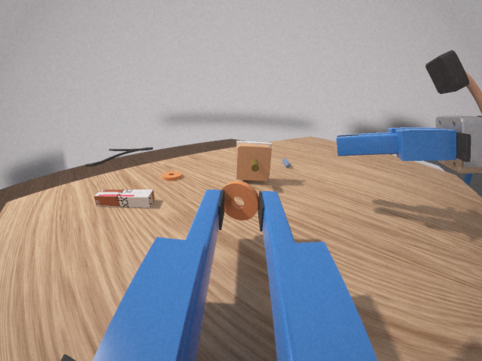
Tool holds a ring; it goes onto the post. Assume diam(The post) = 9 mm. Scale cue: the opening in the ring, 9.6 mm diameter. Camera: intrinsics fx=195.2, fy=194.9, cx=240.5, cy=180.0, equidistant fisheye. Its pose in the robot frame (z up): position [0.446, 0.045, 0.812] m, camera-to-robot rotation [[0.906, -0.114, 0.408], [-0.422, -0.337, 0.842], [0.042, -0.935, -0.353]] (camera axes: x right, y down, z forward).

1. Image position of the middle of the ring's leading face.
[240, 199]

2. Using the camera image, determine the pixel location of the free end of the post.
[255, 168]

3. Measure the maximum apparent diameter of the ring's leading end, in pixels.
41

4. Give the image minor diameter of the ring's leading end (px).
33

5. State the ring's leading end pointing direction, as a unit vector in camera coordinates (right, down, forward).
[0.35, -0.37, 0.86]

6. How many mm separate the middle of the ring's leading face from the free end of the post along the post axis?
Hard to tell at this size: roughly 80 to 104 mm. A closer look would settle it.

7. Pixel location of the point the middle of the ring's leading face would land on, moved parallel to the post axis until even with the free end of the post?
[243, 164]

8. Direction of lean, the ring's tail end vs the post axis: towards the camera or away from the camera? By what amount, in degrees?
Hard to tell from this view: somewhere between 11° towards and 21° away. A closer look or another angle would help.

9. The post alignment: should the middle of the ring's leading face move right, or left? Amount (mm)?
14.1 mm right

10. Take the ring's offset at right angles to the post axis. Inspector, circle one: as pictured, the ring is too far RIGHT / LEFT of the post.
Left

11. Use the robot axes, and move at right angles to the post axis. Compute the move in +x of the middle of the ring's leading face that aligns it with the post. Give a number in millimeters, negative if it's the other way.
12.8

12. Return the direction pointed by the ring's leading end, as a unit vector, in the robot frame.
[0.71, 0.70, 0.06]

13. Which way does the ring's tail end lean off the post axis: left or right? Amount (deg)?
Can't tell exactly from this view: probably between 38° left and 5° left. A closer look or another angle would help.

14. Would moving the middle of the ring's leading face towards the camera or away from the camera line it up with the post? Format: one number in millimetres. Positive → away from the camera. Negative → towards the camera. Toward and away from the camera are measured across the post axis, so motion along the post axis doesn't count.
4.2

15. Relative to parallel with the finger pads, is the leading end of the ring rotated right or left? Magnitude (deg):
Unclear from this view: somewhere between 11° left and 24° right. A closer look or another angle would help.

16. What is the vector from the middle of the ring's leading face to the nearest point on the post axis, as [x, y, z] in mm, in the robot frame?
[12.8, -6.5, -3.1]
